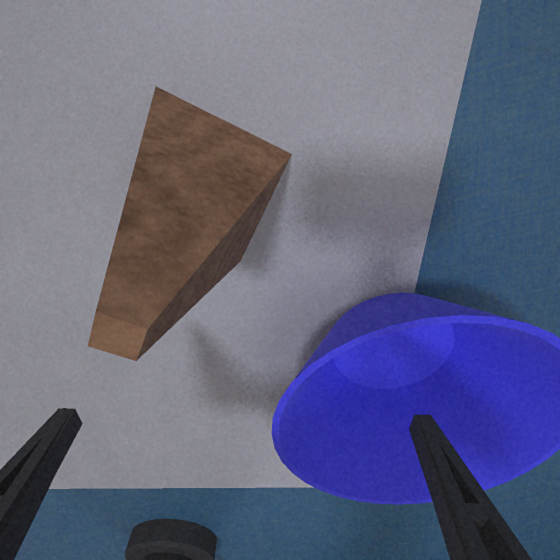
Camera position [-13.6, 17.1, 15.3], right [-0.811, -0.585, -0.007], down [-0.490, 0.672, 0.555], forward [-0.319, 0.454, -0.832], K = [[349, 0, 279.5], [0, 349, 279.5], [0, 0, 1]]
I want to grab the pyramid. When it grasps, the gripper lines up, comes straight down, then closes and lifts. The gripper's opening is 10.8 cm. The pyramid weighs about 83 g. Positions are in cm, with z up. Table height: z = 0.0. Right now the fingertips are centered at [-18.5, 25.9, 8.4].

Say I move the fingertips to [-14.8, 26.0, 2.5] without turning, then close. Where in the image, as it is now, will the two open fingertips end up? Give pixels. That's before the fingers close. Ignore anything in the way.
[60, 266] and [309, 271]

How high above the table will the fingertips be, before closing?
2.5 cm

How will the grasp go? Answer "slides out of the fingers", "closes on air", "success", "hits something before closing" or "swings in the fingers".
slides out of the fingers
